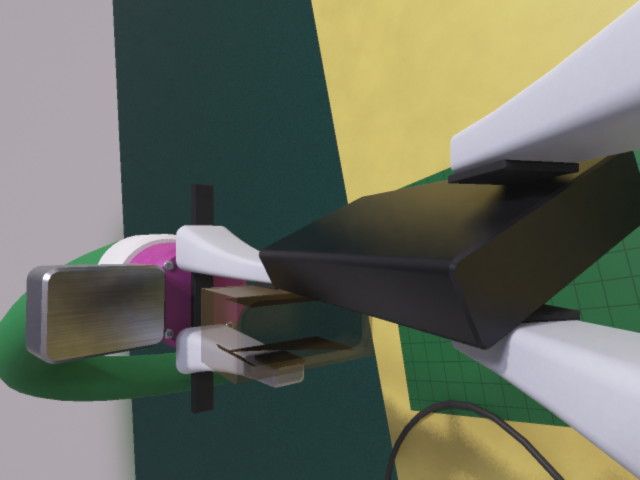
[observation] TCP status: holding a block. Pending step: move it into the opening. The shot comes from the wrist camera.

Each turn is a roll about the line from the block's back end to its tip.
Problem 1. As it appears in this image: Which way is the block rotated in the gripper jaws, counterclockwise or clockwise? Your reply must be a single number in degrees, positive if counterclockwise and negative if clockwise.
+26
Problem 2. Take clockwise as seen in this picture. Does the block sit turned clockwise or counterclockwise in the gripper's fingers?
Counterclockwise
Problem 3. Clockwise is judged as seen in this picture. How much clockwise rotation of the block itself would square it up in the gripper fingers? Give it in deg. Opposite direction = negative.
+26
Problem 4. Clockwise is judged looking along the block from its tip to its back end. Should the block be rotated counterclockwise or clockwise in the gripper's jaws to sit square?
Counterclockwise
